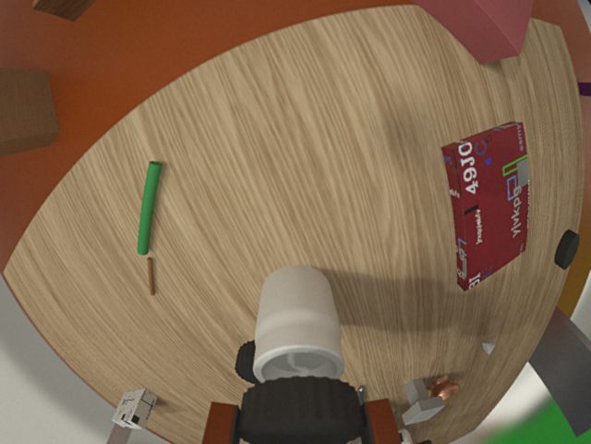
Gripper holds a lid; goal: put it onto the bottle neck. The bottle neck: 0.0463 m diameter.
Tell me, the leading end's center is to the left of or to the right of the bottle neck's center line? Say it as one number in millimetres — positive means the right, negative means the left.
0
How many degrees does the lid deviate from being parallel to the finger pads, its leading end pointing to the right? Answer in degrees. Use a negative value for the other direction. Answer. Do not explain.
0
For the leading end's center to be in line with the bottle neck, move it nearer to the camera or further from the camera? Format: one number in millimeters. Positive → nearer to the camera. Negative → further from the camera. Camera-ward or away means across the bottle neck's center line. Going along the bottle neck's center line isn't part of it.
0
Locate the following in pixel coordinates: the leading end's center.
[300, 403]
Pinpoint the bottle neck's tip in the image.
[299, 373]
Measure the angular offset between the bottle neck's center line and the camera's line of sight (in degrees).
58°
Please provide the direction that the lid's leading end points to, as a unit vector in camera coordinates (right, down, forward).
[0.00, -0.37, 0.93]
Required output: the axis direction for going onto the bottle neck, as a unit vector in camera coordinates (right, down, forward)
[0.00, -0.37, 0.93]
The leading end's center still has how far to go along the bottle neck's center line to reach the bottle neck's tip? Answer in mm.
17 mm
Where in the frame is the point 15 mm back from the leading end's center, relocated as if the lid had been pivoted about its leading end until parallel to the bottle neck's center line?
[301, 432]
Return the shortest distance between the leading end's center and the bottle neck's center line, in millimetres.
0 mm
